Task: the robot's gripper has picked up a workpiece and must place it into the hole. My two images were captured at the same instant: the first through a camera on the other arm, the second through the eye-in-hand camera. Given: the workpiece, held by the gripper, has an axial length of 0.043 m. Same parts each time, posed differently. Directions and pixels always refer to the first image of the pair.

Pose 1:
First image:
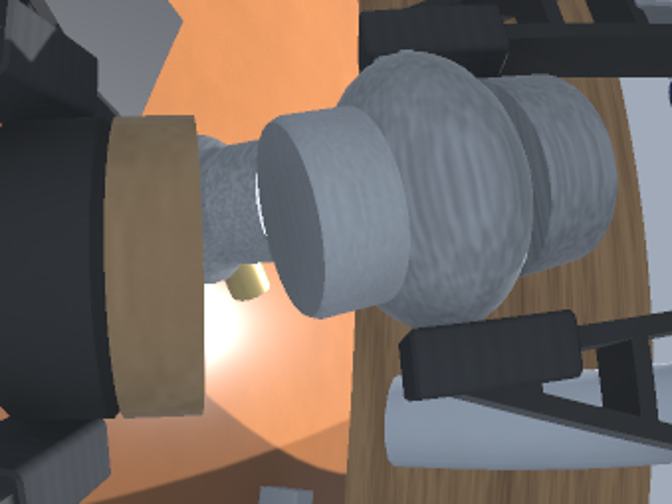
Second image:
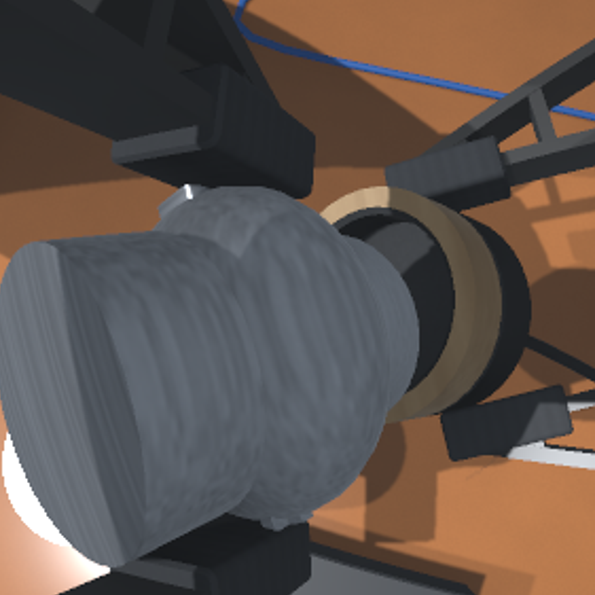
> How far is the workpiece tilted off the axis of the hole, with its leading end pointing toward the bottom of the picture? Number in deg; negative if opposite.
10.5

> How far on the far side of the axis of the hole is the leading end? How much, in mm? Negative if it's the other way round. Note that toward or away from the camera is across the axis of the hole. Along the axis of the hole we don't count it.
-2.7

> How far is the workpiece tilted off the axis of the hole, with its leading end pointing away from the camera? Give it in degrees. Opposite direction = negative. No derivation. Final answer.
-3.9

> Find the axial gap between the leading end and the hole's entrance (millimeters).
11.5

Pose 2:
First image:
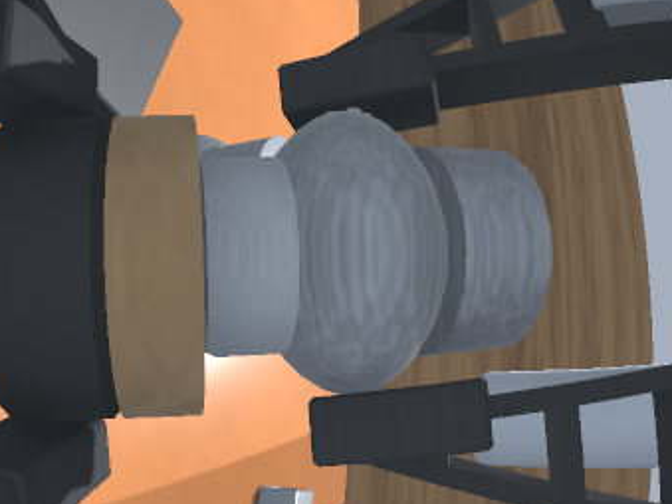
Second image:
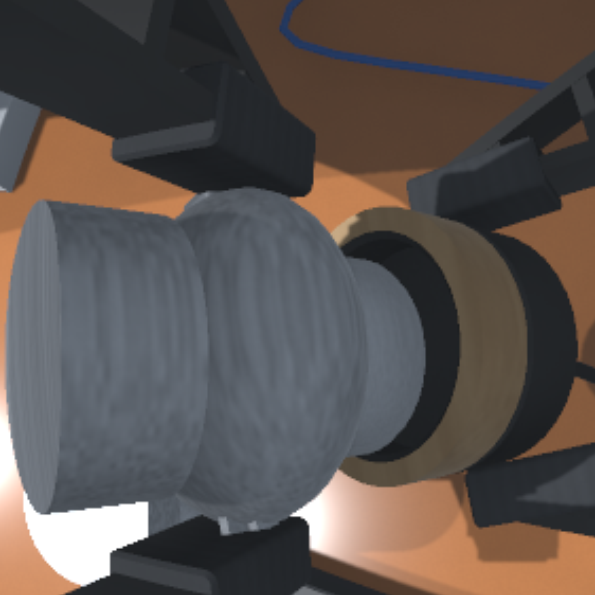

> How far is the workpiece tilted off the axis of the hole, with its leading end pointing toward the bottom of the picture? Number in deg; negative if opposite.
0.1

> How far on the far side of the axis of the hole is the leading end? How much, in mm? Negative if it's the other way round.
1.8

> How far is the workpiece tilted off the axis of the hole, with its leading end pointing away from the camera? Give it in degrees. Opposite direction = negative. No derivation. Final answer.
0.0

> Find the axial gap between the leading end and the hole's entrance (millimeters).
0.9

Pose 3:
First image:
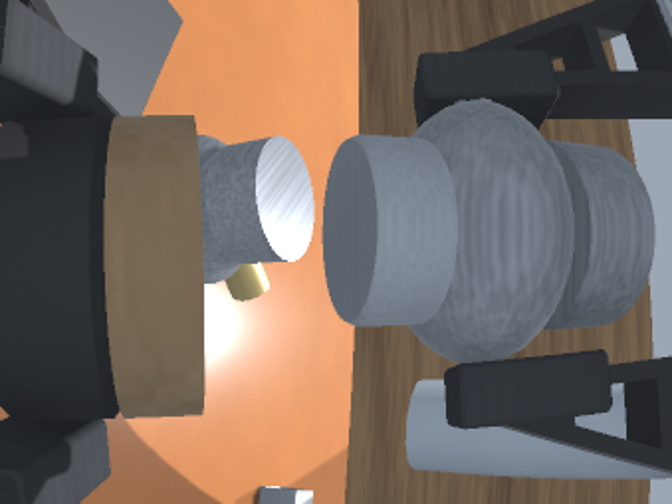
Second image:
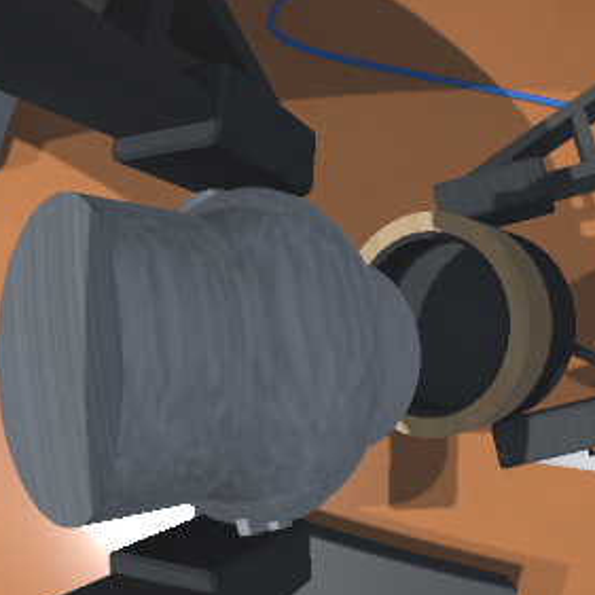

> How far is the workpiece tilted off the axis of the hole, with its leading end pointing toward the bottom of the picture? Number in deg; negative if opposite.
-1.7

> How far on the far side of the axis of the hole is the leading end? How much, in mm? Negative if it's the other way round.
1.2

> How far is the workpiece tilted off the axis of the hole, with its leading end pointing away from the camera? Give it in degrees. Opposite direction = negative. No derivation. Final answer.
0.6

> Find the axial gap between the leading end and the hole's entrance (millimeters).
20.4

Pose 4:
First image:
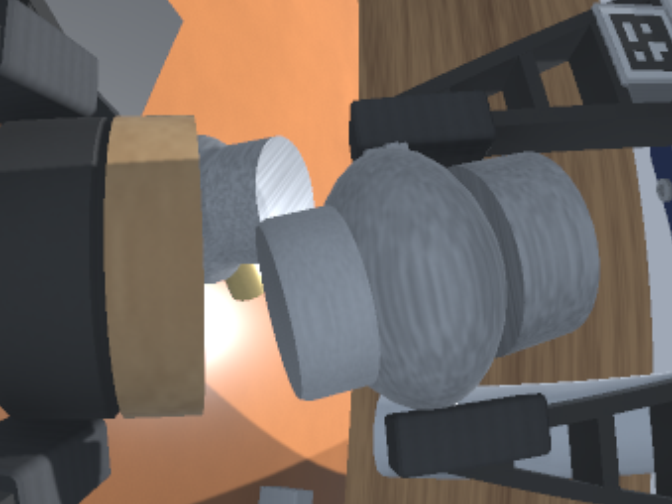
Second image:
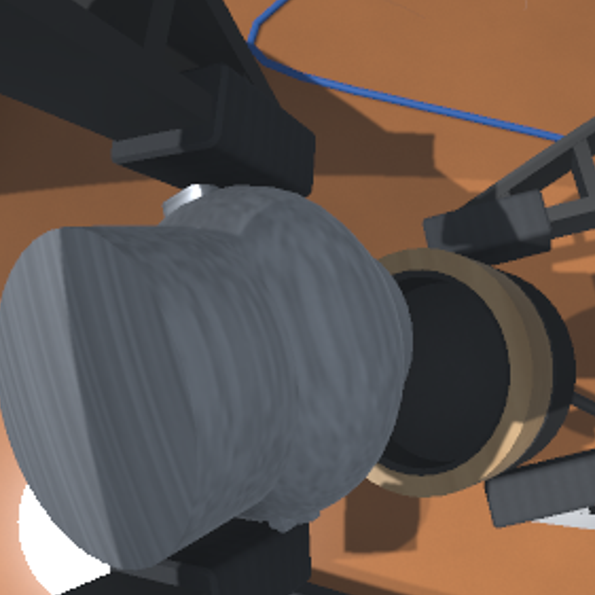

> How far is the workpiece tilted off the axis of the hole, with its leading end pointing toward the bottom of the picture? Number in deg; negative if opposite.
11.3

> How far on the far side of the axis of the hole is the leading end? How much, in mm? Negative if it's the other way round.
5.2

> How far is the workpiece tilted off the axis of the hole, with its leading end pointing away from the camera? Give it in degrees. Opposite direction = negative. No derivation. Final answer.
4.1

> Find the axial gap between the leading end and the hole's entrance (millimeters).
11.4

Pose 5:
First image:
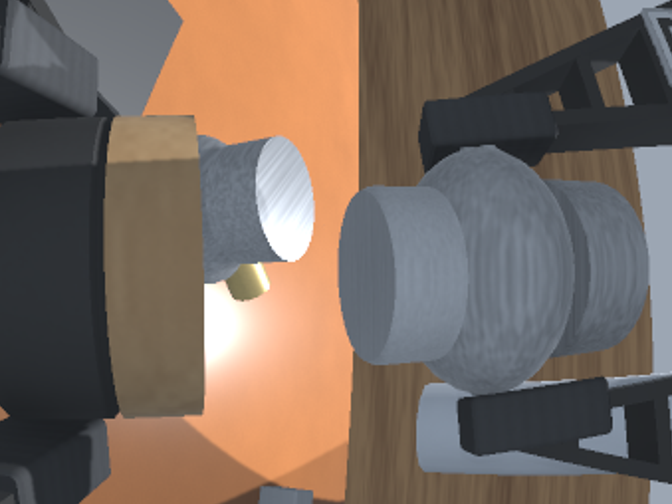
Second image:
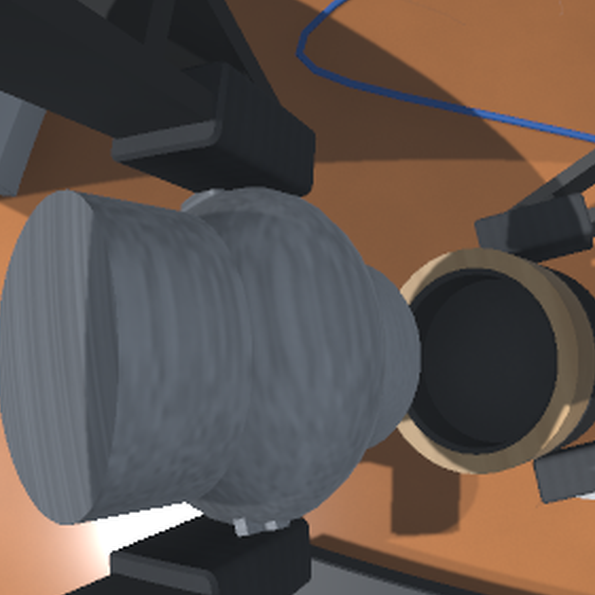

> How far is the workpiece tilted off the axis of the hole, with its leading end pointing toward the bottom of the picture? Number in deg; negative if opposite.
0.0

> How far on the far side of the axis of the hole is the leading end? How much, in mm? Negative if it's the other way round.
5.7

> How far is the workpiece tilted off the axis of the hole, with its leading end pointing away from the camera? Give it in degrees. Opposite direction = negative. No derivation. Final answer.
0.0

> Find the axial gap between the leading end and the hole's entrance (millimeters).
24.3

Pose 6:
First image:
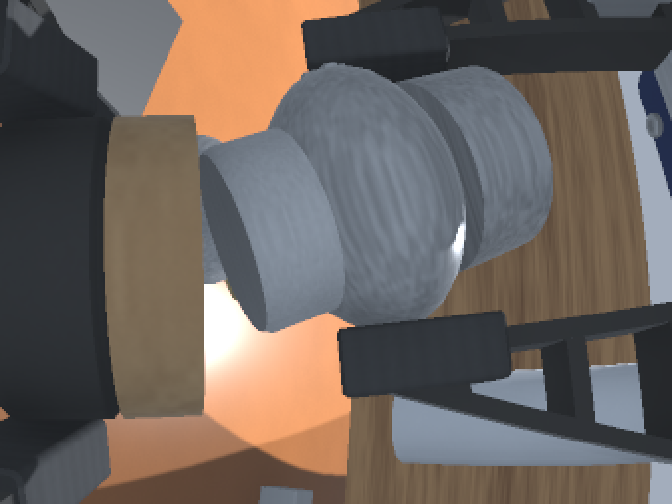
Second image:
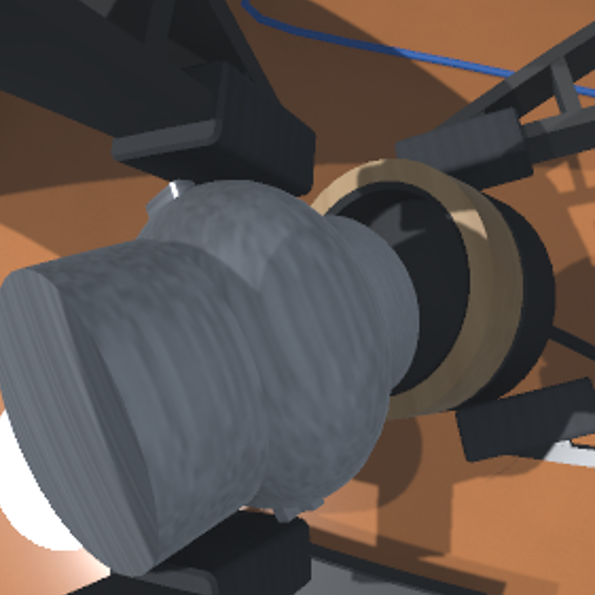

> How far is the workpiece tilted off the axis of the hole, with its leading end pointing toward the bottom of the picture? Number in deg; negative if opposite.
17.2

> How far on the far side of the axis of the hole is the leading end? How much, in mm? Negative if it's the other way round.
2.5

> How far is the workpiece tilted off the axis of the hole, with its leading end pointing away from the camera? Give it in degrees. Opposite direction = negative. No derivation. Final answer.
-4.1

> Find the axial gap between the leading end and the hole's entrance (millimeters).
4.9
